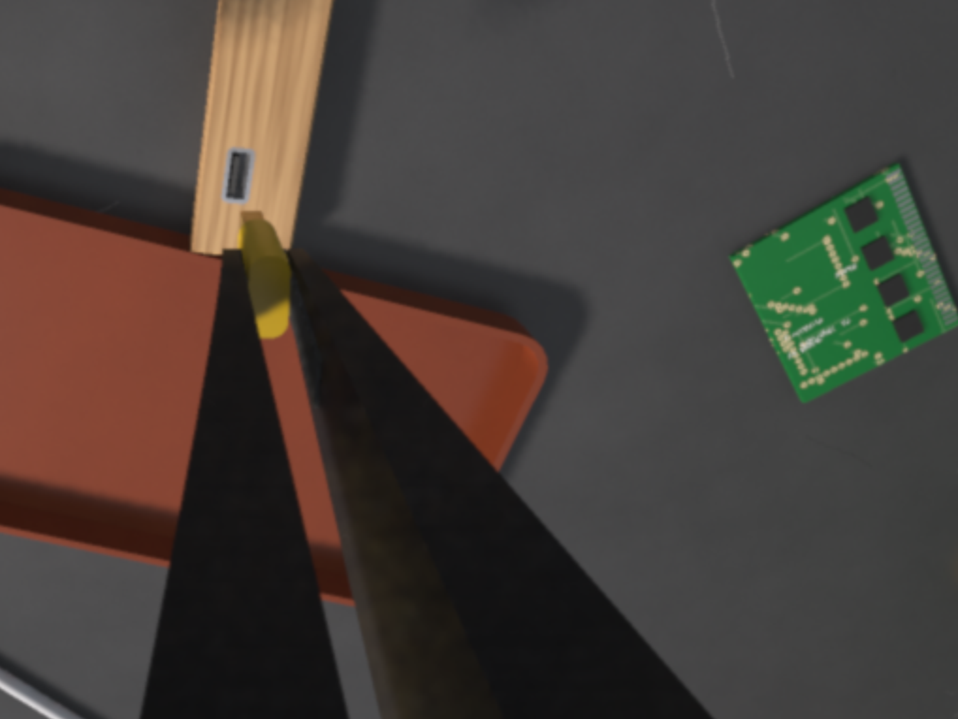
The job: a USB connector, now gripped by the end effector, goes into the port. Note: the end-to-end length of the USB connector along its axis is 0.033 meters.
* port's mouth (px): [238, 176]
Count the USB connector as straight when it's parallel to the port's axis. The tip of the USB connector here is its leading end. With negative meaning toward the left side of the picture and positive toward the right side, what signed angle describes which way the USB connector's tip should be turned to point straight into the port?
+2°
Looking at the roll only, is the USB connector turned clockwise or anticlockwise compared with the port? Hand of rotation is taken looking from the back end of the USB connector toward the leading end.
anticlockwise
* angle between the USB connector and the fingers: 2 deg
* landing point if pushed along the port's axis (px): [239, 180]
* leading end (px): [250, 238]
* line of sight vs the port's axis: 16 deg
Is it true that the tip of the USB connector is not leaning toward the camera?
Yes
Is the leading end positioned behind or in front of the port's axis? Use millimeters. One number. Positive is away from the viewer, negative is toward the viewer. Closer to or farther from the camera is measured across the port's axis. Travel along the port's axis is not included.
+1.2
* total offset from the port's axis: 1.2 mm
